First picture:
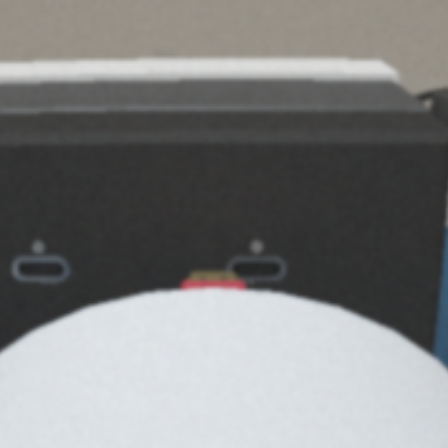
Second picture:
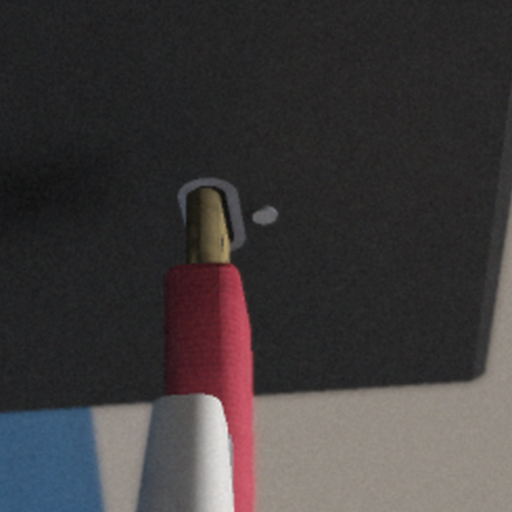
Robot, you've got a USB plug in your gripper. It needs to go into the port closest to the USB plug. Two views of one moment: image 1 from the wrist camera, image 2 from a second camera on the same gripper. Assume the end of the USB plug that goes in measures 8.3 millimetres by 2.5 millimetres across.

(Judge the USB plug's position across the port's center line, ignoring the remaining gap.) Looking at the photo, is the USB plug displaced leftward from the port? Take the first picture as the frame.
Yes

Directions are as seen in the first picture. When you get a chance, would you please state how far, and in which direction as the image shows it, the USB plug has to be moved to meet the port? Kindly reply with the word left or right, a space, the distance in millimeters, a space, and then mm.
right 7.6 mm

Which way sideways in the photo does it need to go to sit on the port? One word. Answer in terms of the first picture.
right

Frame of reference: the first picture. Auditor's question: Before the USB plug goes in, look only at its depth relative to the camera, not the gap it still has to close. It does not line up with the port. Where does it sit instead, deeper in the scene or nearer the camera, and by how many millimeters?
Nearer the camera, 1.1 mm

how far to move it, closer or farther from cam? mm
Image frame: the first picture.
farther, 1.1 mm

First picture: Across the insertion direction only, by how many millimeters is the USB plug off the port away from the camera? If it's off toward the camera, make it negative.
-1.1 mm
